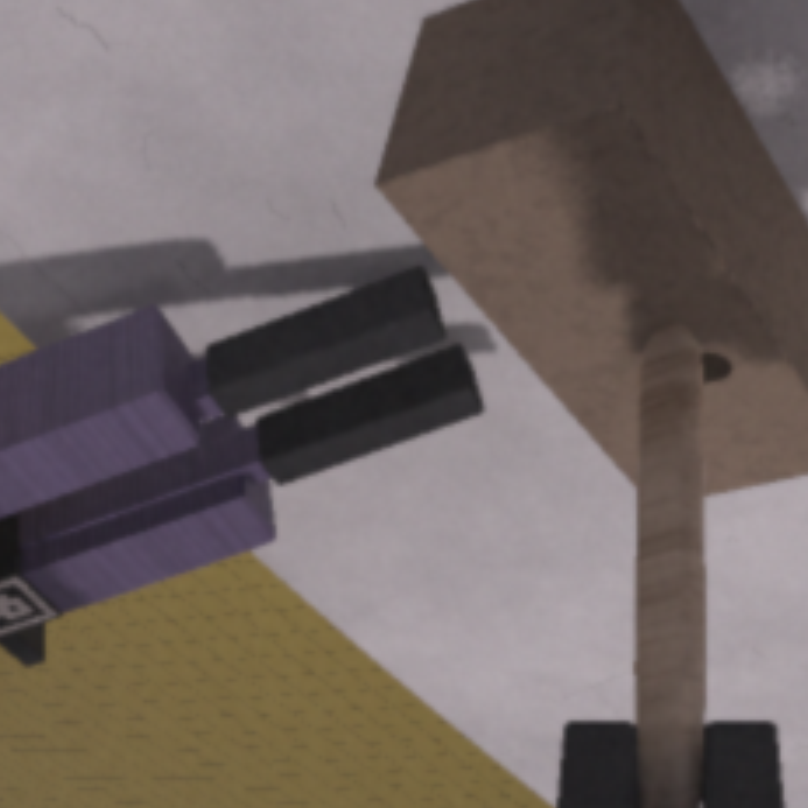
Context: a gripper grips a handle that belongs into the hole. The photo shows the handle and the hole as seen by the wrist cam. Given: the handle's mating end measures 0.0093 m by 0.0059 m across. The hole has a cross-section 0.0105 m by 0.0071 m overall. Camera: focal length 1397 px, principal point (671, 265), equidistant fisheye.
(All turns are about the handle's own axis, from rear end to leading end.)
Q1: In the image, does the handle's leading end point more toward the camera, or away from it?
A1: Away
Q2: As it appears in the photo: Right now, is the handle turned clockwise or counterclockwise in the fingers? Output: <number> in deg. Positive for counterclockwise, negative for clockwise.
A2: 29
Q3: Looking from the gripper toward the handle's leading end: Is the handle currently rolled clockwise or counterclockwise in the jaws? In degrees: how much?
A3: Counterclockwise, 29 degrees
